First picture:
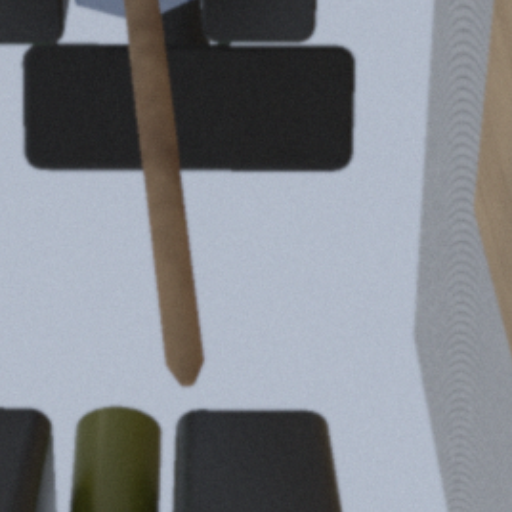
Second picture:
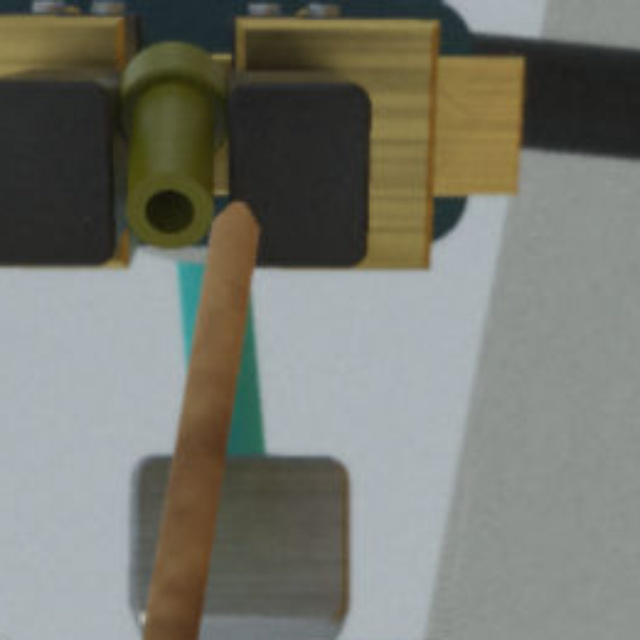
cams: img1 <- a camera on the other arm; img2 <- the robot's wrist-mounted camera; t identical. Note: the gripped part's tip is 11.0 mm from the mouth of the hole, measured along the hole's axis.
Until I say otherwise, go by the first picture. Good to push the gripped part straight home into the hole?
No. Swing the gripped part's back end 8° to the right and 15° away from the viewer, pivoting on its tip. Shift the gripped part 6.6 mm to the left and 6.5 mm toward the viewer. Then guide it straight in.
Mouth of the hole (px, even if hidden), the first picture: (118, 432)
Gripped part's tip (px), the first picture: (187, 384)
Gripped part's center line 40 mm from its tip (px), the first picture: (148, 59)
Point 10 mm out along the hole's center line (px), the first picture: (123, 349)
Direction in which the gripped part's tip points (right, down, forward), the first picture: [0.11, 0.93, -0.35]
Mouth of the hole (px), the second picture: (169, 212)
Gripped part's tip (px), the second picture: (239, 208)
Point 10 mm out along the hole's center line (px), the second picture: (167, 270)
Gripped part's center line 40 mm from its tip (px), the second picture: (175, 604)
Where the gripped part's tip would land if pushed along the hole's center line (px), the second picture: (238, 145)
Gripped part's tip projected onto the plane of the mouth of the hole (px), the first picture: (186, 472)
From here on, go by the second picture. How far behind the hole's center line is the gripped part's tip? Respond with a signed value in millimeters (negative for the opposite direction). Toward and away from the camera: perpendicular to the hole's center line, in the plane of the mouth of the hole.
-6.9
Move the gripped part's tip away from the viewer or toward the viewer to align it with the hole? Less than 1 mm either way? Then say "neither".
Away
